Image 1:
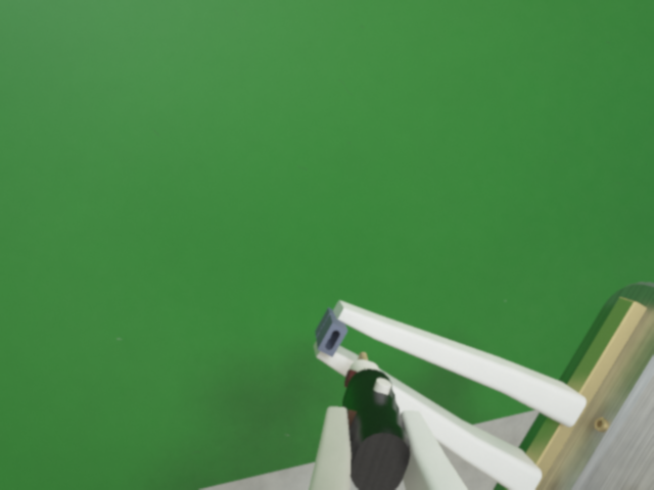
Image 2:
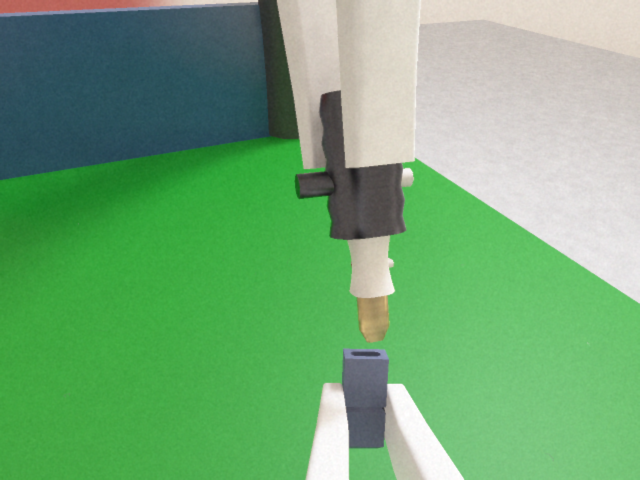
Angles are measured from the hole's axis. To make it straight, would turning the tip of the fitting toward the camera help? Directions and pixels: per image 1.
No
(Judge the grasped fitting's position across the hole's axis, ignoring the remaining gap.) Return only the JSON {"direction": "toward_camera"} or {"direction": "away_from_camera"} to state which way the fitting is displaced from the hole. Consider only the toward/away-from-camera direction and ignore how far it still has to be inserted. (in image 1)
{"direction": "away_from_camera"}
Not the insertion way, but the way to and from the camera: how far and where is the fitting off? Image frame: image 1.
6.1 mm too far from the camera
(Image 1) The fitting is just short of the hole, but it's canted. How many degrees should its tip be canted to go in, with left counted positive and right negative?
+5°
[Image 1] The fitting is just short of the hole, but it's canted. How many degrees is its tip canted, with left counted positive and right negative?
-5°
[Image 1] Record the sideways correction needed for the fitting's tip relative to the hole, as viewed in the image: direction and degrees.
Left, 5°
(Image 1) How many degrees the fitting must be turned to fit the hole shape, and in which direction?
12° clockwise
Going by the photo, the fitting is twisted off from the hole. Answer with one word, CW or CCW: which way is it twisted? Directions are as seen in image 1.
CCW
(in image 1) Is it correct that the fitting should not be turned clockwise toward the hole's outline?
No
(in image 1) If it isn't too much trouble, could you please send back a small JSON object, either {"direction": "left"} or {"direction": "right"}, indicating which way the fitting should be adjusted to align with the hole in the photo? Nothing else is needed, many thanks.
{"direction": "left"}
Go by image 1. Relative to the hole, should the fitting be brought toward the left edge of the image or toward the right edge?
It should be brought toward the left edge.
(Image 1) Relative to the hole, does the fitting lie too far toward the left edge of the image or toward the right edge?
It lies too far toward the right edge.
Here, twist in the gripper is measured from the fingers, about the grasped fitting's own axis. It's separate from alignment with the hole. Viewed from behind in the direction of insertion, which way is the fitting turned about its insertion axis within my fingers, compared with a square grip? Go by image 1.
Clockwise
